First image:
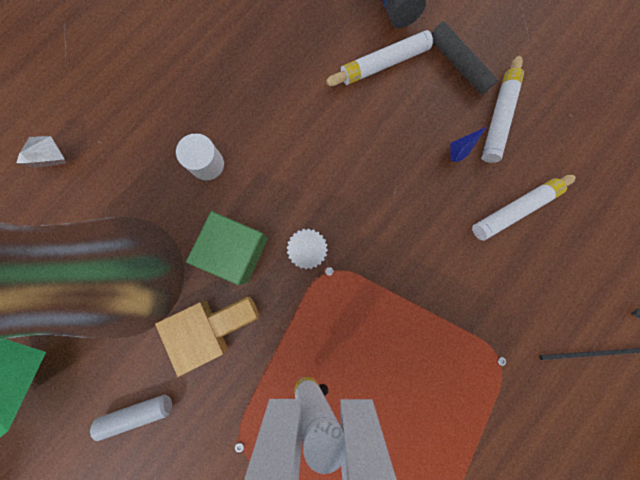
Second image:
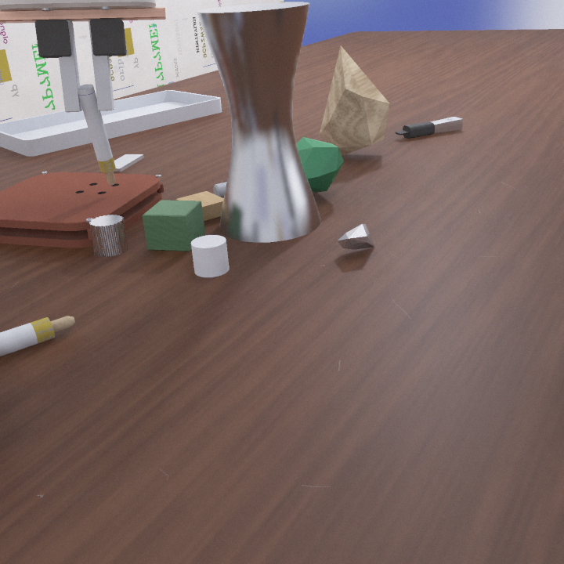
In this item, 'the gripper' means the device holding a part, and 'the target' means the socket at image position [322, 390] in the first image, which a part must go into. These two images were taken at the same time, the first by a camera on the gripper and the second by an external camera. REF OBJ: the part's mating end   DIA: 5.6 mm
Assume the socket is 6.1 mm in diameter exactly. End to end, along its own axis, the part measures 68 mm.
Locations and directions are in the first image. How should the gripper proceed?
Tilt the part's rear end 5° left and 10° away from the camera, pivoting on its leading end. Move the part 0.0082 m right and 0.0062 m away from the camera. Then slide it straight in.
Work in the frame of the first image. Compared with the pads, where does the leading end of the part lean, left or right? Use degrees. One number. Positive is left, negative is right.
7
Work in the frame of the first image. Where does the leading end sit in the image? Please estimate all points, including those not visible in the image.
(304, 384)
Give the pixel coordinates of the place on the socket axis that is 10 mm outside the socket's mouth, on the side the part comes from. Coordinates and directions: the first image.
(323, 399)
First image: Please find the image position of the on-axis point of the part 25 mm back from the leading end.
(309, 398)
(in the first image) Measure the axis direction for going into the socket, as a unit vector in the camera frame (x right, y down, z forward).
[-0.05, 0.10, 0.99]
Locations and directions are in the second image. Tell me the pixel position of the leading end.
(112, 184)
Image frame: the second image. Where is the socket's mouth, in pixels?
(101, 192)
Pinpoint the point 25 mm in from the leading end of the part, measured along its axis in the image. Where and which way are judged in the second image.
(102, 150)
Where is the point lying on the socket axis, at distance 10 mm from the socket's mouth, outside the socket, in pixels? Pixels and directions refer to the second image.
(99, 178)
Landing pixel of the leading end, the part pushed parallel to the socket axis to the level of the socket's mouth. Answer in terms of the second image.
(114, 193)
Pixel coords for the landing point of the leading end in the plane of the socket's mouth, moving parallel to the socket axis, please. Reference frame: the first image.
(304, 378)
